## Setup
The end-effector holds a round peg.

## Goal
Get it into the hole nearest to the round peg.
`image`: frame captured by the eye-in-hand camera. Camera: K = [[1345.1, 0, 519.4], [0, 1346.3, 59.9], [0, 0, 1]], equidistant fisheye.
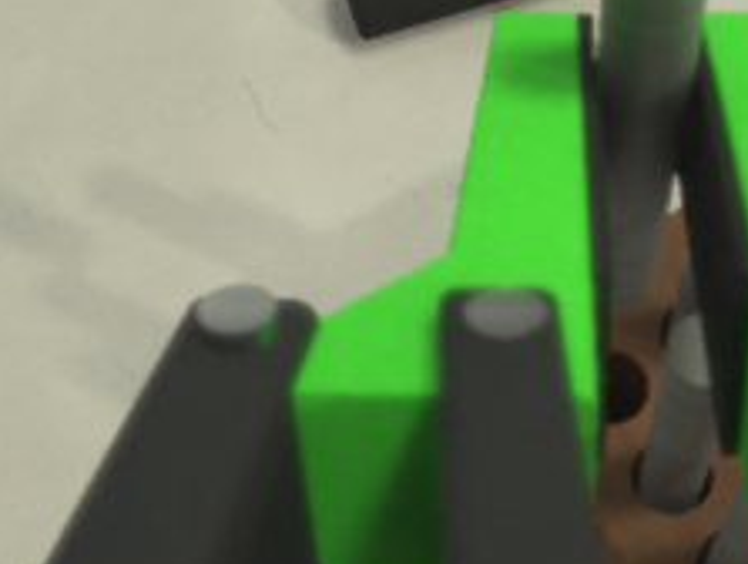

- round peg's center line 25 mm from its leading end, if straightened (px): (631, 154)

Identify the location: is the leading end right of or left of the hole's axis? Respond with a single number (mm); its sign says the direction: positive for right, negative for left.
-0.3

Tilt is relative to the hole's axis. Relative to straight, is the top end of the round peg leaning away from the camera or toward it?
It leans 2 degrees toward the camera.

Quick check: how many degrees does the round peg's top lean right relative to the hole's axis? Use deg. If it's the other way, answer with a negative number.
+1
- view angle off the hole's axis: 22°
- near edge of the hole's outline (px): (604, 425)
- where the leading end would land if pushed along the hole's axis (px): (606, 388)
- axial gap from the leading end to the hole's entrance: 33.3 mm

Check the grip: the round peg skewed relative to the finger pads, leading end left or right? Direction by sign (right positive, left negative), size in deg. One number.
0
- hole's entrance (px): (609, 387)
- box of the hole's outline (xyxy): [568, 350, 649, 425]
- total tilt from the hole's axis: 2°
